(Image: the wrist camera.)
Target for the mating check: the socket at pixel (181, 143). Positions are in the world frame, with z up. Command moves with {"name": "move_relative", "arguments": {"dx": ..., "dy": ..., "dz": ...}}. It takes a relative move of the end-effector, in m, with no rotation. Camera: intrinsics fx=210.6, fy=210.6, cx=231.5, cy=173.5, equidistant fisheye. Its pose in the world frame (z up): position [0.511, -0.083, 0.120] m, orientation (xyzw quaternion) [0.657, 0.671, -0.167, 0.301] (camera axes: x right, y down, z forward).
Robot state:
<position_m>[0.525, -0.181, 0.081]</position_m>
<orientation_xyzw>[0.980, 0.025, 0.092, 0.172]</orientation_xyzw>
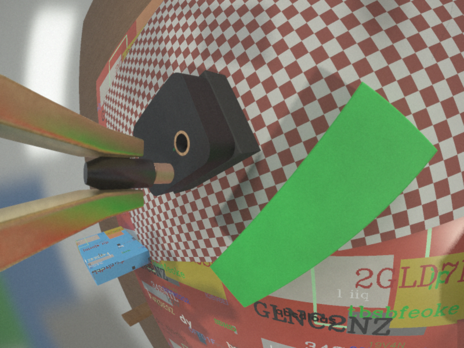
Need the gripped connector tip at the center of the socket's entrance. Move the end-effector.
{"name": "move_relative", "arguments": {"dx": -0.016, "dy": -0.003, "dz": -0.011}}
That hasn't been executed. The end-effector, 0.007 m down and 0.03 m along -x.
{"name": "move_relative", "arguments": {"dx": -0.030, "dy": 0.000, "dz": -0.007}}
